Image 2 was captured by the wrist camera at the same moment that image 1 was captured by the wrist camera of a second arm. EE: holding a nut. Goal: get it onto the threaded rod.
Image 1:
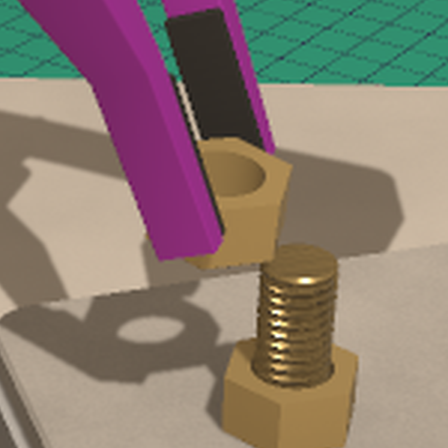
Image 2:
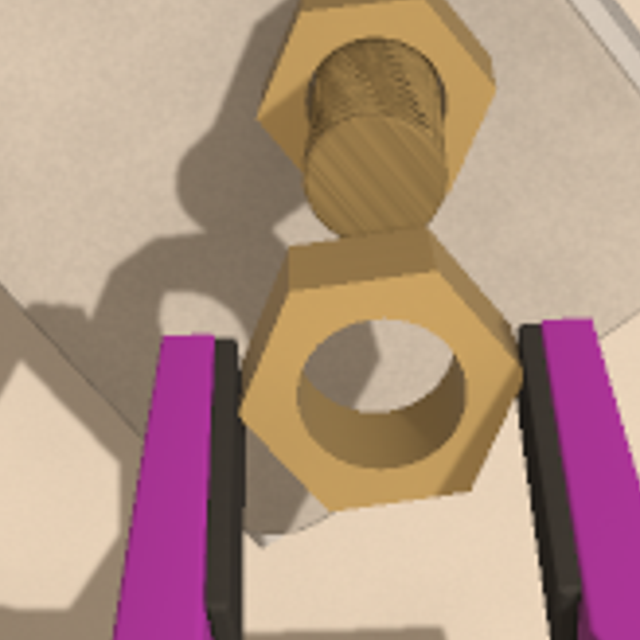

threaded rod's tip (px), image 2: [374, 183]
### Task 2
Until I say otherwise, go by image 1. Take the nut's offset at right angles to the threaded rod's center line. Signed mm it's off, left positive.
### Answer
12.8 mm
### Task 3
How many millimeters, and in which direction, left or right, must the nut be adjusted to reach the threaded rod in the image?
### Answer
12.8 mm, right
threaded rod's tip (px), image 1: [300, 261]
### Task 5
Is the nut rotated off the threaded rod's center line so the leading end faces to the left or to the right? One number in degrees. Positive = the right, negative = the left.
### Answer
-3.5
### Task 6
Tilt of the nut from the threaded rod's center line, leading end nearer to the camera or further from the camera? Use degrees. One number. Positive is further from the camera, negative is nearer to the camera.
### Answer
4.1
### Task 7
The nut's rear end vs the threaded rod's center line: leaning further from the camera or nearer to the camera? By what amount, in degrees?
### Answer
4.1° nearer
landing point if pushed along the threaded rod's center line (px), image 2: [375, 329]
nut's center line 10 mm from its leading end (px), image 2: [381, 394]
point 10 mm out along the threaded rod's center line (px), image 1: [304, 201]
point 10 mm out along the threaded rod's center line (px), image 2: [373, 234]
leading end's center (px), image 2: [375, 342]
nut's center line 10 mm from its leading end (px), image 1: [221, 174]
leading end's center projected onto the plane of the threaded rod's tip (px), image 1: [214, 245]
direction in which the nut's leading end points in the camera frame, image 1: [-0.04, 0.77, 0.63]
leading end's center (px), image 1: [215, 231]
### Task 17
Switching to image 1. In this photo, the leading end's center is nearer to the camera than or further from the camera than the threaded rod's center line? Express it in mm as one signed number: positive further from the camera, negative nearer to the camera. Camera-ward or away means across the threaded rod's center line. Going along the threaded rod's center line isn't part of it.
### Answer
3.6
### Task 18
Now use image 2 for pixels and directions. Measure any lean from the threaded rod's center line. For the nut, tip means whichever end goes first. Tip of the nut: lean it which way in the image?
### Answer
Right
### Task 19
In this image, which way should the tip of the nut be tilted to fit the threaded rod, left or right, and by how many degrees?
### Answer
Right, 2.9 degrees
